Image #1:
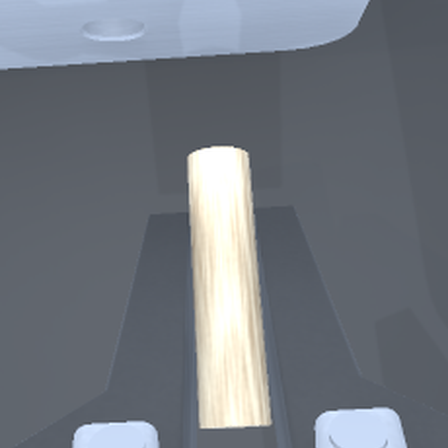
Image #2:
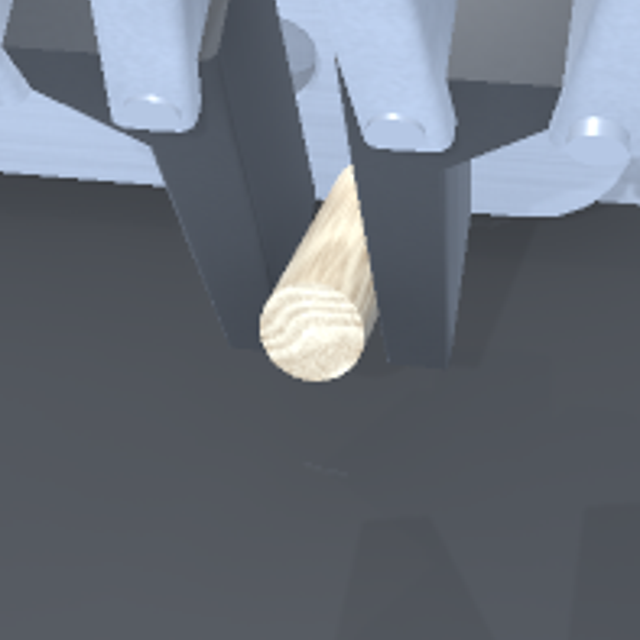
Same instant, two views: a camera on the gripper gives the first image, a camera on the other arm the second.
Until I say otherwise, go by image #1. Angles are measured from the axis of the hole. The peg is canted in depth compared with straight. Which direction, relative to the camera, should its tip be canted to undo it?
Toward the camera

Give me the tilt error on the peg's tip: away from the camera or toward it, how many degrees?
Away from the camera, 9°

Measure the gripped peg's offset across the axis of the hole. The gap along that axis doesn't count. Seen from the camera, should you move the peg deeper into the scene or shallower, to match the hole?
Shallower

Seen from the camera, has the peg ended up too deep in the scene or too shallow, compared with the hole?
Too deep

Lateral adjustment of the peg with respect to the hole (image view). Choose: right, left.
Left

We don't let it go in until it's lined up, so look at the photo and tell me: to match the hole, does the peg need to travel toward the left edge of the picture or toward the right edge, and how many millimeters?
Toward the left edge, 14.7 mm

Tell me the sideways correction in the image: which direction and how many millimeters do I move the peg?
Left, 14.7 mm
